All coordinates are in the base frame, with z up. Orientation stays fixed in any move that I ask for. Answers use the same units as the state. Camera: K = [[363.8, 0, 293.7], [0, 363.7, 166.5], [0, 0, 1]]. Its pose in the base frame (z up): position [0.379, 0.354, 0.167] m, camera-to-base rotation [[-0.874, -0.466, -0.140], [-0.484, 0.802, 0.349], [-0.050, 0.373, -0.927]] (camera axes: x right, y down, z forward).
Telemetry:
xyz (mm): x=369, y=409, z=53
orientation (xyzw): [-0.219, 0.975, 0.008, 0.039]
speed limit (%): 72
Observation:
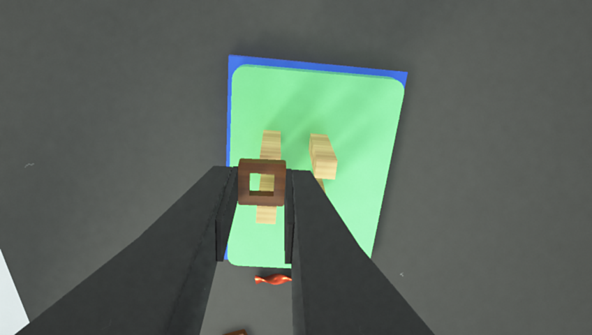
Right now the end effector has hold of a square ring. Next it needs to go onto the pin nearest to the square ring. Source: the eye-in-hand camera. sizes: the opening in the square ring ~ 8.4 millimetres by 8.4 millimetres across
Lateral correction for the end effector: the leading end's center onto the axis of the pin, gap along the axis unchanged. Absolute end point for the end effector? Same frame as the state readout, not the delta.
x=368, y=405, z=53
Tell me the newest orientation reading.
[-0.219, 0.975, 0.008, 0.039]
